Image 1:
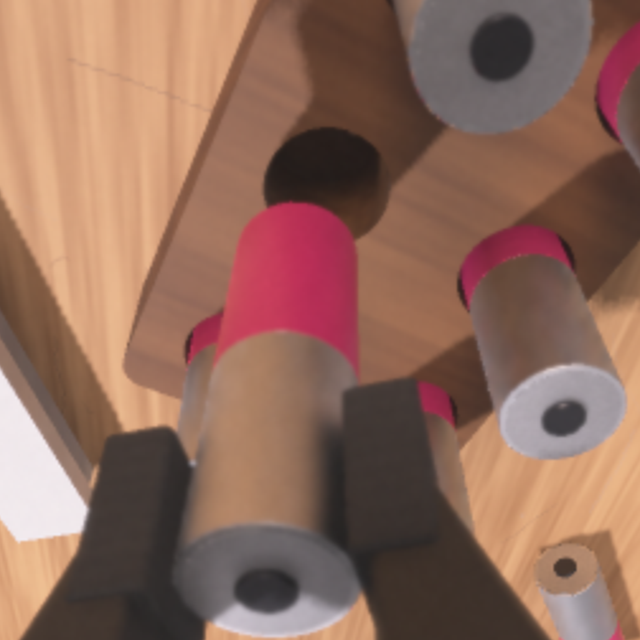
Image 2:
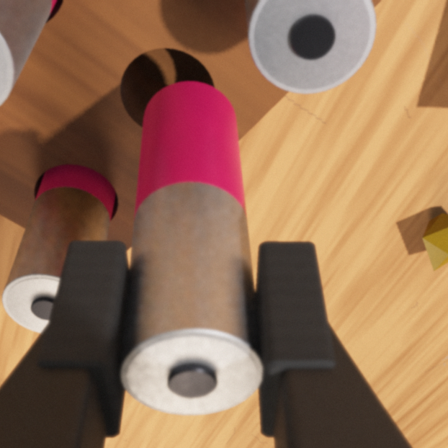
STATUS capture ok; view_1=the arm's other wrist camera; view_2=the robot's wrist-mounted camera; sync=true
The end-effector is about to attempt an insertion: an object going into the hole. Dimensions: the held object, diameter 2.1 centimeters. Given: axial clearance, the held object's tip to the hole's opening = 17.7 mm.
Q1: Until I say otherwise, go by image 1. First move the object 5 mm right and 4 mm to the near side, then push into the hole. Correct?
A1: No. Swing the object's back end 2 degrees right, pivoting on its tip. Then make that move, and push it straight in.
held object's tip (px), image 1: (297, 257)
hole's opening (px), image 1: (326, 190)
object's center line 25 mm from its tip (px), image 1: (289, 344)
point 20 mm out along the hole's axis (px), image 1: (329, 246)
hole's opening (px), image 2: (167, 94)
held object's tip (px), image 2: (190, 123)
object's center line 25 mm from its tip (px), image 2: (190, 190)
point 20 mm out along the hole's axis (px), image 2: (162, 137)
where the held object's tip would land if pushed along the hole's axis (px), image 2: (192, 86)
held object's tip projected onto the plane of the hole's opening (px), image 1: (297, 208)
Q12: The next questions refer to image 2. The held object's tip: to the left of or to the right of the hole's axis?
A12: right
